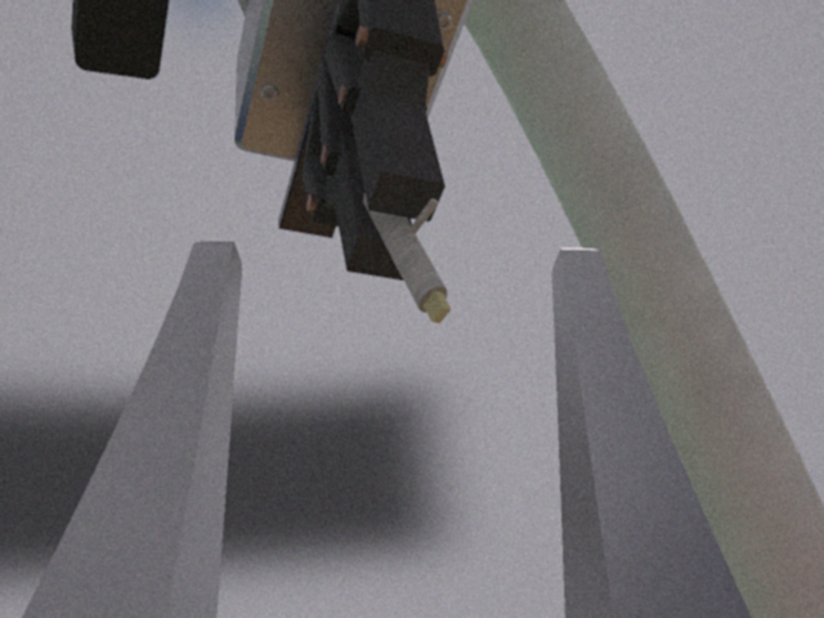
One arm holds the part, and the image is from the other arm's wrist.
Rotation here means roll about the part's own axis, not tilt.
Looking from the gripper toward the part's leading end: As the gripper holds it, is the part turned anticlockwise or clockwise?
Anticlockwise
